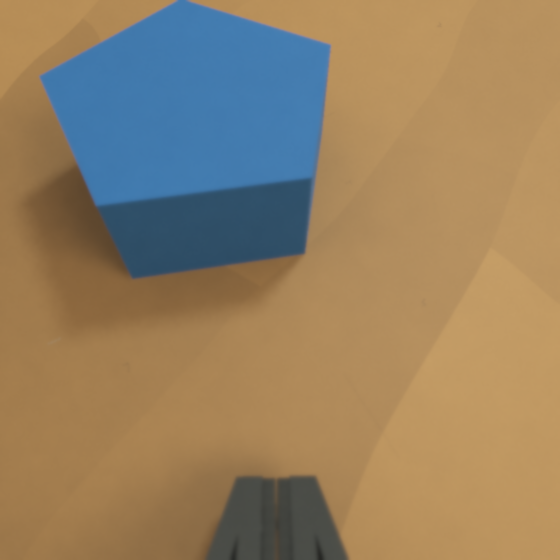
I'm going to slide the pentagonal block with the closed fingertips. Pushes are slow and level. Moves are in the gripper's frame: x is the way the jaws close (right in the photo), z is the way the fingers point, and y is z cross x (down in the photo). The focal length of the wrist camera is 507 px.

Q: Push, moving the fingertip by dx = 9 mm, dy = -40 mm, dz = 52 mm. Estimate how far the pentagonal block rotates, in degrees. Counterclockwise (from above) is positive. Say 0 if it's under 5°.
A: 21

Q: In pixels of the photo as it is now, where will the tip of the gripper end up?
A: (310, 181)

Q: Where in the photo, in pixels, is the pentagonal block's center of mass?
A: (201, 138)

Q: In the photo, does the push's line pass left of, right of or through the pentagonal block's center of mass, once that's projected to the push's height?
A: Right of it
